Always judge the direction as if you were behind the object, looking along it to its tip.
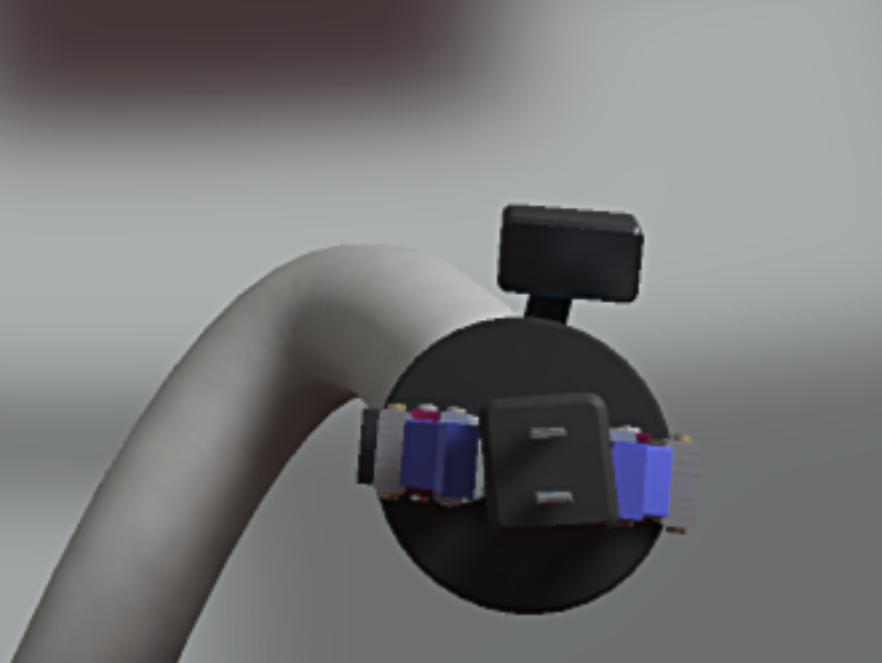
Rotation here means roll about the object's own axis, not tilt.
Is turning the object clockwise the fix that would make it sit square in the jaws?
No
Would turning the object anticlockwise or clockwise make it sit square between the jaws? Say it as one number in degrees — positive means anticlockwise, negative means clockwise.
10
